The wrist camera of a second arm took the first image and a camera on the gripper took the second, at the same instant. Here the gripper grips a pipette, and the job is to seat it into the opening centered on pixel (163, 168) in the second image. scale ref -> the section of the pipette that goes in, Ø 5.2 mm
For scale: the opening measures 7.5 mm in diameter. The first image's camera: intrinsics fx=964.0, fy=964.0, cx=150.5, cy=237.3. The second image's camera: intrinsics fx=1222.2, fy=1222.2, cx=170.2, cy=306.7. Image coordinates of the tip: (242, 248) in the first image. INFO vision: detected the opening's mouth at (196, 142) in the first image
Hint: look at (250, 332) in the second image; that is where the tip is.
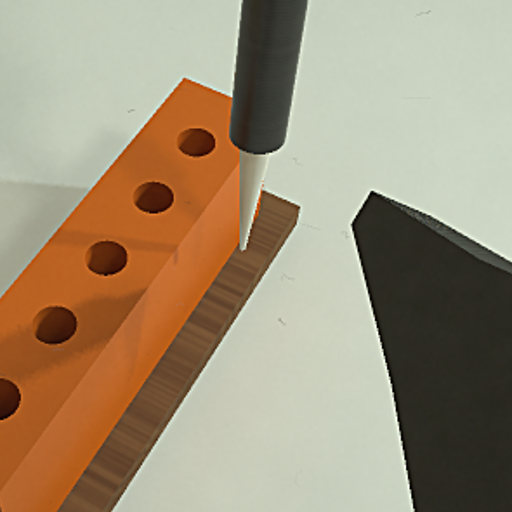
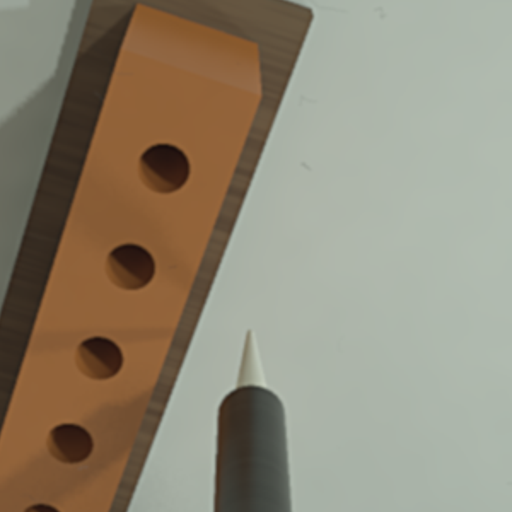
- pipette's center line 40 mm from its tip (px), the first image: (266, 65)
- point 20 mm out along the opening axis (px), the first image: (201, 63)
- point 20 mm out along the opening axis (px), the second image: (155, 219)
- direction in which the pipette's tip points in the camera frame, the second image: [0.06, -0.37, 0.93]
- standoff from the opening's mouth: 2 mm
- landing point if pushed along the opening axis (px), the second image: (250, 326)
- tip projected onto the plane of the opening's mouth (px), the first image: (241, 255)
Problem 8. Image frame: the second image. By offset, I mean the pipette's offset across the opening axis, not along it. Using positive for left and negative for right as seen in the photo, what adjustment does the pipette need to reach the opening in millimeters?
+14 mm
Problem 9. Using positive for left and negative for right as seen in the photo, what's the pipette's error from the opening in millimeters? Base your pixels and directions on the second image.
-14 mm
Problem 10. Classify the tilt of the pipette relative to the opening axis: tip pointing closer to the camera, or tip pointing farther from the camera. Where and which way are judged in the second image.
farther
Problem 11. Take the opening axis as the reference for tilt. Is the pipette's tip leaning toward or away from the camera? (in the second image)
It's leaning away from the camera.
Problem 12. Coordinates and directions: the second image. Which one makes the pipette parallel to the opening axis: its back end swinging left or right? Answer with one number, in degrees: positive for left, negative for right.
-1
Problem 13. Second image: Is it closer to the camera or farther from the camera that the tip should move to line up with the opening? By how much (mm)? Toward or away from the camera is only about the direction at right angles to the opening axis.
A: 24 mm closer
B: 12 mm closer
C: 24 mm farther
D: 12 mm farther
A
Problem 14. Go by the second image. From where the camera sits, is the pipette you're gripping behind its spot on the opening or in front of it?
Behind
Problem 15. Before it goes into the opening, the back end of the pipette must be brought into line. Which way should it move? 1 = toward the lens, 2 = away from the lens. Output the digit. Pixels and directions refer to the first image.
1
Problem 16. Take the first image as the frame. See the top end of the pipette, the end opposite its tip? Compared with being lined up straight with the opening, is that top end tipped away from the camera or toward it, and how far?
Away from the camera, 3 degrees.
